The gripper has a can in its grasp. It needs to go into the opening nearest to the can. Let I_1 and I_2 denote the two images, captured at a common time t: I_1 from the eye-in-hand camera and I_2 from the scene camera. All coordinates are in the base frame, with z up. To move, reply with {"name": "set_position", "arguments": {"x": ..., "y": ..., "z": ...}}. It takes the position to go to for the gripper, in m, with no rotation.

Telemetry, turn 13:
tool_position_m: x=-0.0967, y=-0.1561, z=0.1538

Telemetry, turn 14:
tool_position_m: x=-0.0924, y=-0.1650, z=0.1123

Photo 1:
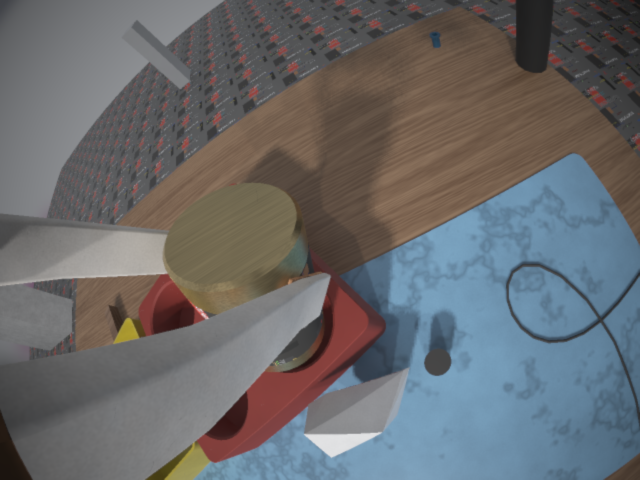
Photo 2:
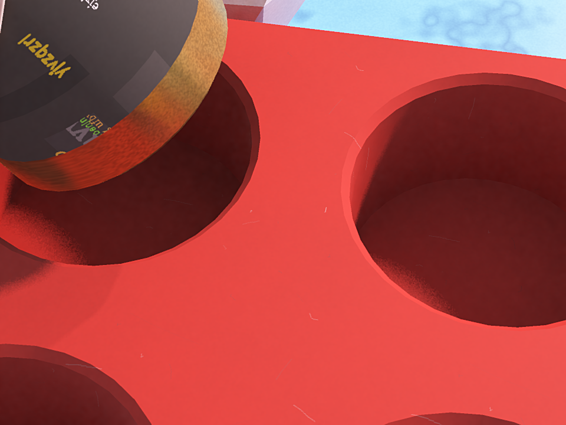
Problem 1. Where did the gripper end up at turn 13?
x=-0.0967, y=-0.1561, z=0.1538
